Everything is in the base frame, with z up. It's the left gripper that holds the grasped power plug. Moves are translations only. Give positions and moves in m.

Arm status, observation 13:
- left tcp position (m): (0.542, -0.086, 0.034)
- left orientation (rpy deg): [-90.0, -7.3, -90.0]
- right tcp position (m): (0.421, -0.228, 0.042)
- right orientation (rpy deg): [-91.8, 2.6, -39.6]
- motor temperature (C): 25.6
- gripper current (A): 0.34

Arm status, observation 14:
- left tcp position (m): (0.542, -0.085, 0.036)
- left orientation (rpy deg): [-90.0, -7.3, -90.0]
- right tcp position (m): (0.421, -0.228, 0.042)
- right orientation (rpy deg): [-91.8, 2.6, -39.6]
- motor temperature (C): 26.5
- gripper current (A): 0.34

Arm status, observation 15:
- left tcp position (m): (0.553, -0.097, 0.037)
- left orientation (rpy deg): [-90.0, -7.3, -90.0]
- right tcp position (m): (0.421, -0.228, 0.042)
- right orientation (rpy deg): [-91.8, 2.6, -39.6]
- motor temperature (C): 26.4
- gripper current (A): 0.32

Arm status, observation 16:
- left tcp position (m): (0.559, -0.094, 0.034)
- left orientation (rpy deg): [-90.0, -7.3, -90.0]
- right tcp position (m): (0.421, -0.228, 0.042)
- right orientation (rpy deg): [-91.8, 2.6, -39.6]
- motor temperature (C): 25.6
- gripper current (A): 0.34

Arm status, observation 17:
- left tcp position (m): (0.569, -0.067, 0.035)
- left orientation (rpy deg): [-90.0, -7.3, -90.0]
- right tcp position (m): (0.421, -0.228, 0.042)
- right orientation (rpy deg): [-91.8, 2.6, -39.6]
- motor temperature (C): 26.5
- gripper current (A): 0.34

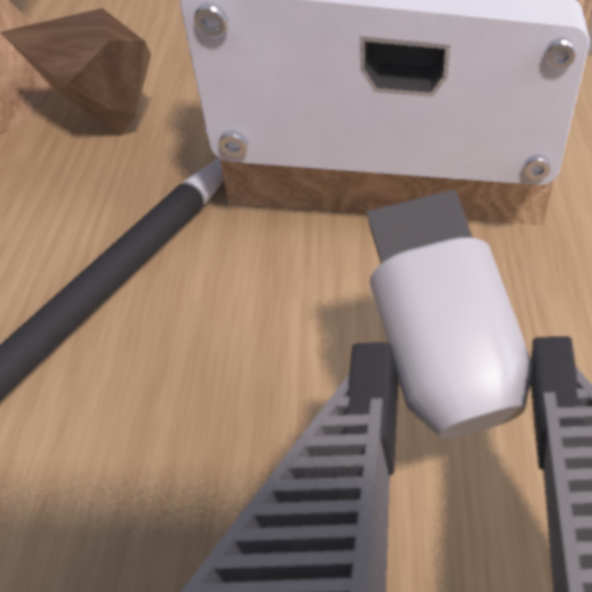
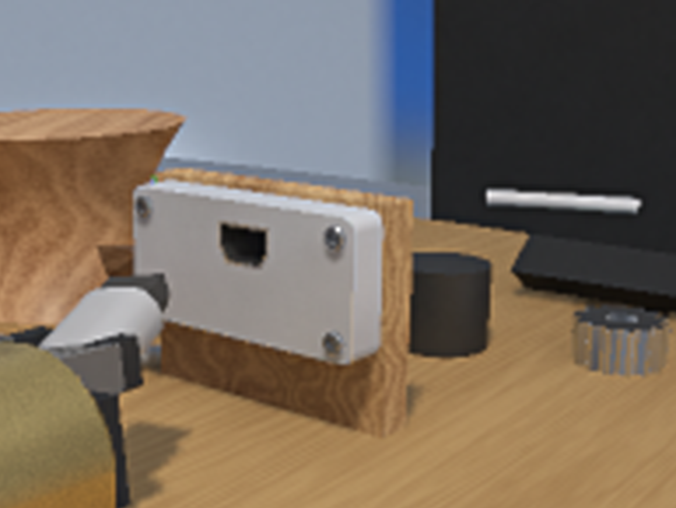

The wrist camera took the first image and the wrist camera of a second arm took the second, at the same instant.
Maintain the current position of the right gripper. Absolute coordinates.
(0.421, -0.228, 0.042)
